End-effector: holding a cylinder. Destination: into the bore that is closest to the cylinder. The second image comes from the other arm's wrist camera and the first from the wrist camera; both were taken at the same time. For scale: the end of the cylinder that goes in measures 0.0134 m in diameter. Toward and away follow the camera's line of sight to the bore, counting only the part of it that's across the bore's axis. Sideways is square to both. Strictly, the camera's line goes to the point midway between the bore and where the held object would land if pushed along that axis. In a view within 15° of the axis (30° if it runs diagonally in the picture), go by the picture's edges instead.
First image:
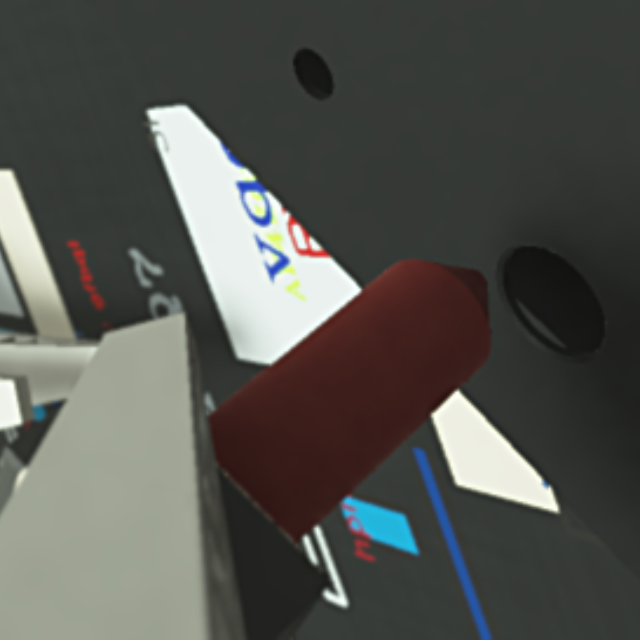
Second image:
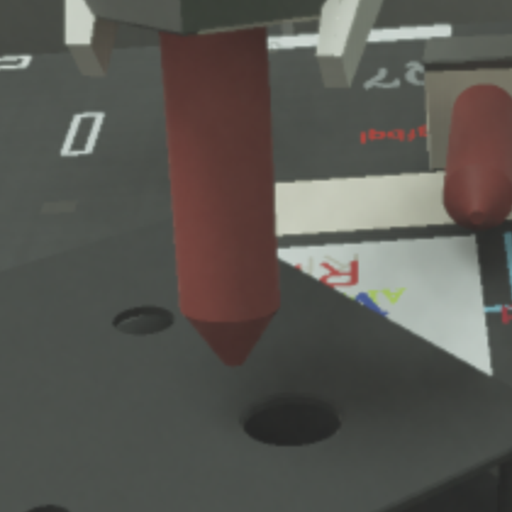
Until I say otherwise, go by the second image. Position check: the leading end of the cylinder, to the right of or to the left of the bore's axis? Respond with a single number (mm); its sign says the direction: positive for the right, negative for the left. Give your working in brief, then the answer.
Leading end at (233,362), bore at (292,418)
Gap along the axis ≈ 8.6 mm
Pushed straight in, it lands at (238,417)
Its miss has a component of 54.0 px to the left
Scale that way ≈ 7.21 px/mm
Offset = 54.0 / 7.21 = 7.5 mm
Answer: -7.5
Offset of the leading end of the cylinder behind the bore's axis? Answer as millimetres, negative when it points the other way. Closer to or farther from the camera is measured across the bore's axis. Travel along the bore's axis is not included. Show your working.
The second image: leading end at (233,362), bore at (292,418)
The first image: leading end at (476,280), bore at (549,304)
Let g be the gap along the axis, d the offset away from the second image's camera, and s the offset to the right in the second image
s ≈ -7.5 mm
In the second image it looks 7.9 mm out along the axis: 0.86 g + 0.51 d + 0.01 s = 7.9
In the first image it looks 4.4 mm out along the axis: 0.79 g - 0.56 d + 0.24 s = 4.4
Solving: g = 8.6 mm, d = 1.1 mm
Answer: 1.1
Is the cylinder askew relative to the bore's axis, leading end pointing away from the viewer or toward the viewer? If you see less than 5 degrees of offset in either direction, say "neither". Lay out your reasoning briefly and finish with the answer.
If it were straight, the cylinder would be seen about 61° from end-on
It's seen about 70° from end-on
Its tail end leans 70 - 61 = 9° away from the viewer, so its leading end points toward the viewer
Answer: Toward
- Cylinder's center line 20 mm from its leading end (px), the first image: (364,379)
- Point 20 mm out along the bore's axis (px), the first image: (426,400)
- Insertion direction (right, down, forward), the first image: [0.75, -0.41, 0.52]
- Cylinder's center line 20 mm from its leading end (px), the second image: (224,218)
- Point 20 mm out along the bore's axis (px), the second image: (285,288)
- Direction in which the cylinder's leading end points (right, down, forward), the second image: [0.01, 0.91, 0.42]
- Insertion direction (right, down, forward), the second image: [0.01, 0.83, 0.56]
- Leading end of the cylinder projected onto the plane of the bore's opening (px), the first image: (528,242)
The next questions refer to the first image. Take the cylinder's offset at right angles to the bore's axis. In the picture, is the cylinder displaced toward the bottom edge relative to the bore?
No
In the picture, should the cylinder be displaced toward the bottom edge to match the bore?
Yes
